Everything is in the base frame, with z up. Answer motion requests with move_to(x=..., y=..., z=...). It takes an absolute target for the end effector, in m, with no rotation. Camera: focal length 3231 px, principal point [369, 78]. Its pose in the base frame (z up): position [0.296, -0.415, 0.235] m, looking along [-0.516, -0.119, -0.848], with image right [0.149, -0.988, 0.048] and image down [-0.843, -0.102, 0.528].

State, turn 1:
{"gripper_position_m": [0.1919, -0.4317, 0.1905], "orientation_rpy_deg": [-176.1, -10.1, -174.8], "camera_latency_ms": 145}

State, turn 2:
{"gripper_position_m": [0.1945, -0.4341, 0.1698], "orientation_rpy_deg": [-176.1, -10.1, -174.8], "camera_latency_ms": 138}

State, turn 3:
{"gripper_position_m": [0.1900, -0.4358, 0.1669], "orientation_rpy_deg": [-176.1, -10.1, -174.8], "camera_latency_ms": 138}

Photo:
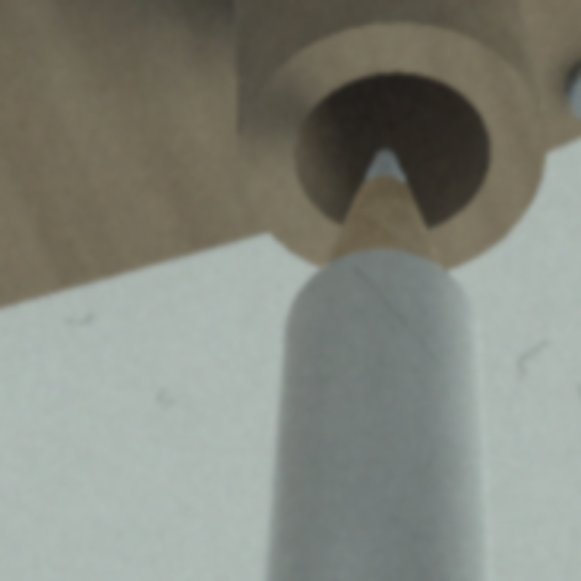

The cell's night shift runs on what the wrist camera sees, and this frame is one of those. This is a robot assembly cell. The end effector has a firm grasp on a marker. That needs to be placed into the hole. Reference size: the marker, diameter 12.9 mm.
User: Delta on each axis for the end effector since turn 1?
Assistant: [-0.0019, -0.0041, -0.0236]

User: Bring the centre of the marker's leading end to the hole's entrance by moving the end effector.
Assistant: move_to(x=0.1895, y=-0.4365, z=0.1656)
